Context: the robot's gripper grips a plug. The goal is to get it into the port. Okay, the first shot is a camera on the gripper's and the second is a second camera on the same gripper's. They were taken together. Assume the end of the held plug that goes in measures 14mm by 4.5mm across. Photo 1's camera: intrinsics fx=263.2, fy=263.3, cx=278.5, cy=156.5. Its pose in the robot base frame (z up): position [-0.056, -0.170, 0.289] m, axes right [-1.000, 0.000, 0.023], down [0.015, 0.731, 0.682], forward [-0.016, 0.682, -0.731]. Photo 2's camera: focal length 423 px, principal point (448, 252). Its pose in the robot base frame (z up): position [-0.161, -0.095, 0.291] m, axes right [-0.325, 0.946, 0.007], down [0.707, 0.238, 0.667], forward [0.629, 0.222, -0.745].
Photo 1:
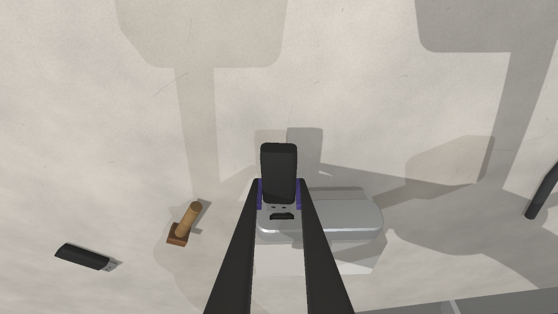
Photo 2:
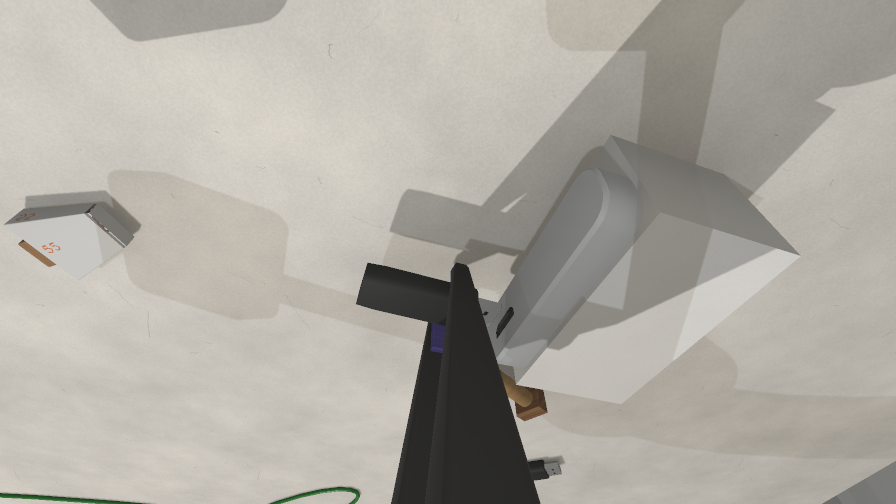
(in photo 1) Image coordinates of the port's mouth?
(281, 216)
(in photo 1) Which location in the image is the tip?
(279, 208)
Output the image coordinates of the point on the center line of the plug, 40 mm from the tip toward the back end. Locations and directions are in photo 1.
(278, 158)
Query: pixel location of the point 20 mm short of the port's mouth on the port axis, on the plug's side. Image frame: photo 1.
(282, 194)
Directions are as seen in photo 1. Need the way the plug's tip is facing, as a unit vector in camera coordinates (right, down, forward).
[0.00, 0.75, 0.66]
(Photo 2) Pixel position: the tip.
(493, 315)
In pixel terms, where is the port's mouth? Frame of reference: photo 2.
(504, 321)
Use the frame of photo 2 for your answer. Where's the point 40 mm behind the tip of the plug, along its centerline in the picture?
(381, 288)
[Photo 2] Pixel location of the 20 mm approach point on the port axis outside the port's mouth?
(449, 309)
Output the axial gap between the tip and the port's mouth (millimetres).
3.1 mm
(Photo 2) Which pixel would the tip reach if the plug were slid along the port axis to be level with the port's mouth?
(501, 317)
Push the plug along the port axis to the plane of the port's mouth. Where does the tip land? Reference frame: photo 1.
(279, 211)
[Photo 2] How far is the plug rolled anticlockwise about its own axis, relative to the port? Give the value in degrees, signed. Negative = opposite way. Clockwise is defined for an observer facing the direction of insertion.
-5
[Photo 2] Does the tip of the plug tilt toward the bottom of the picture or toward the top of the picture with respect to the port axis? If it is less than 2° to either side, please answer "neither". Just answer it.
neither
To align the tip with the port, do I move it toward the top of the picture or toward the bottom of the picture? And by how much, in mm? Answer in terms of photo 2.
Down, 1.1 mm
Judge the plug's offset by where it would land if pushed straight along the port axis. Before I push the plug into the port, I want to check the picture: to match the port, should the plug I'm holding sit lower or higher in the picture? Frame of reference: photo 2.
lower
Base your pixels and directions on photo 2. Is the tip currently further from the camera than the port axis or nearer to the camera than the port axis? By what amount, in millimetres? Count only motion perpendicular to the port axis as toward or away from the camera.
Further, 3.1 mm
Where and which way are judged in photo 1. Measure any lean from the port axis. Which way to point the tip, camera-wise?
Away from the camera.
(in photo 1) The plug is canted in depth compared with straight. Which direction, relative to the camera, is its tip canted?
Toward the camera
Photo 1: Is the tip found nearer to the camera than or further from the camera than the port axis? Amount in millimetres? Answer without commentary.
Further, 2.9 mm
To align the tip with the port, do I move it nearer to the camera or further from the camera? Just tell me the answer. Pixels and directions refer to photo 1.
Nearer
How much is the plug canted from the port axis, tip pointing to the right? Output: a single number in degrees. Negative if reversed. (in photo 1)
0
